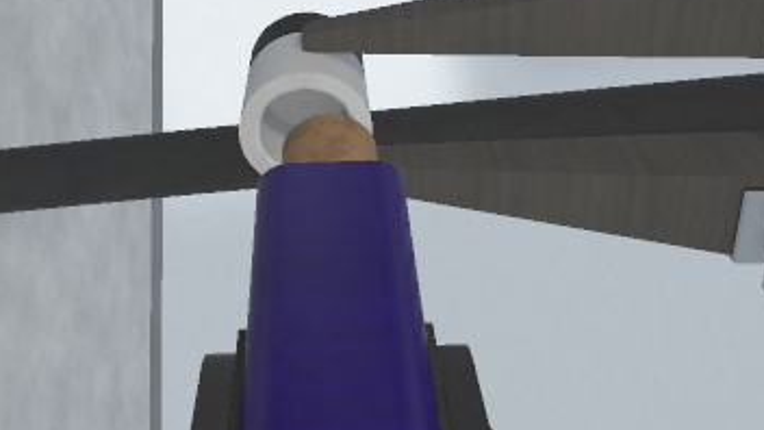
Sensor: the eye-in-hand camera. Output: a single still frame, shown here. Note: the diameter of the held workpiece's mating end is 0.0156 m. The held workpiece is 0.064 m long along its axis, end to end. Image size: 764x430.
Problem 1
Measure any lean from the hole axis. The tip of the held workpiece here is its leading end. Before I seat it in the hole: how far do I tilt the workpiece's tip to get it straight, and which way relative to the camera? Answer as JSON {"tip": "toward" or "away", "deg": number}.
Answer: {"tip": "away", "deg": 10}

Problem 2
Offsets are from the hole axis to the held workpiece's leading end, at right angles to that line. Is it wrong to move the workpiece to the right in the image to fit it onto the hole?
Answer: Yes

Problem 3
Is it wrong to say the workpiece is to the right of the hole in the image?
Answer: No

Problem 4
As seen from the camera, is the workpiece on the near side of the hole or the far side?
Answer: near
